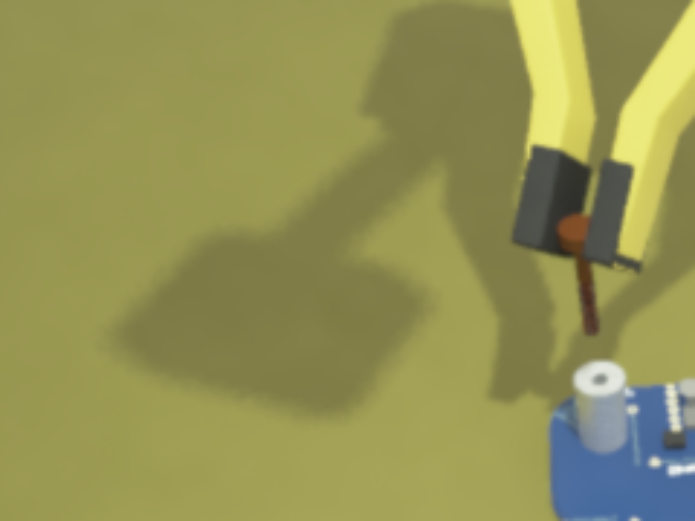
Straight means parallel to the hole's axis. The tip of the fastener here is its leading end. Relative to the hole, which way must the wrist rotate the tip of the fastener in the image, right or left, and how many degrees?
Left, 2 degrees

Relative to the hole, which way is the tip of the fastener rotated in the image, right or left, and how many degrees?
Right, 2 degrees

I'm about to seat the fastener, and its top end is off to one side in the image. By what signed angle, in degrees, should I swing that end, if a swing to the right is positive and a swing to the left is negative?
2°

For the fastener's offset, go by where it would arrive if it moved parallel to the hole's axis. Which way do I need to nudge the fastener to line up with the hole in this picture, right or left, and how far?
Right, 0.8 mm

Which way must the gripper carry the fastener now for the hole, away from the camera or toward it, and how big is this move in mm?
Toward the camera, 2.0 mm.

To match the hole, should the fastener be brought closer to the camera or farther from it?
Closer
